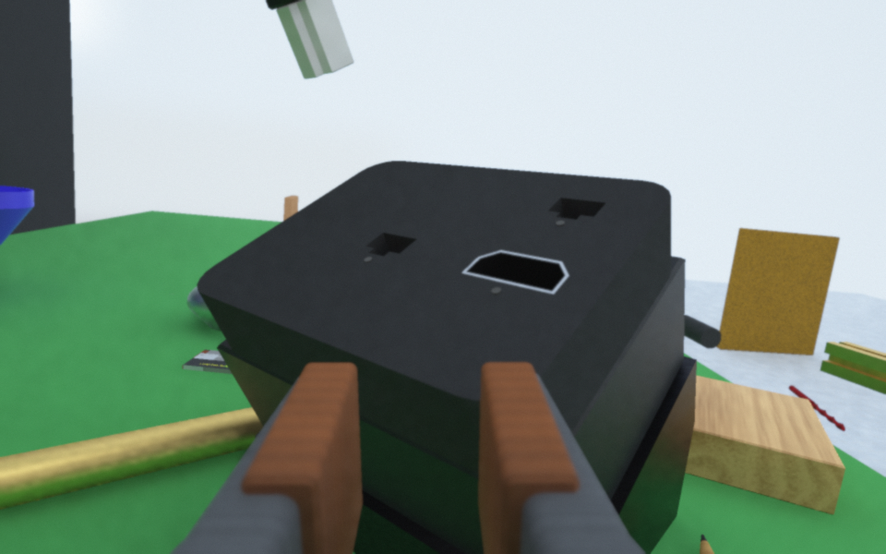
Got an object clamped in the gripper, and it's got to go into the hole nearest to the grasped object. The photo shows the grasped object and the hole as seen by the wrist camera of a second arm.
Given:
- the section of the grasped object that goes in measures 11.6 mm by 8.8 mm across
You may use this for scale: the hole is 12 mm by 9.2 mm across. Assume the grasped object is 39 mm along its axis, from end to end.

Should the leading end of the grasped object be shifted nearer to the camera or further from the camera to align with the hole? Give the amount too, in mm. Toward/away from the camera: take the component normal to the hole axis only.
10.8 mm nearer
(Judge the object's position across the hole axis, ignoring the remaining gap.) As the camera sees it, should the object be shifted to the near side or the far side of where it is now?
the near side
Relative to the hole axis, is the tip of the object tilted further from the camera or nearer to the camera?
Nearer
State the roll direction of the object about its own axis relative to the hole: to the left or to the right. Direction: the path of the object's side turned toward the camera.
Left
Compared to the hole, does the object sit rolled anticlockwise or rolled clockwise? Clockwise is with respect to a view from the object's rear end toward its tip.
Clockwise
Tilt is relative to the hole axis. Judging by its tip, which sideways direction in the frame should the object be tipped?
Left
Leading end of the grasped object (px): (328, 70)
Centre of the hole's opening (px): (390, 242)
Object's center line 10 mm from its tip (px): (311, 24)
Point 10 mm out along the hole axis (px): (379, 207)
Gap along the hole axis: 41.3 mm
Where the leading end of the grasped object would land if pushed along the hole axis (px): (380, 226)
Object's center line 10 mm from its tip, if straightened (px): (313, 23)
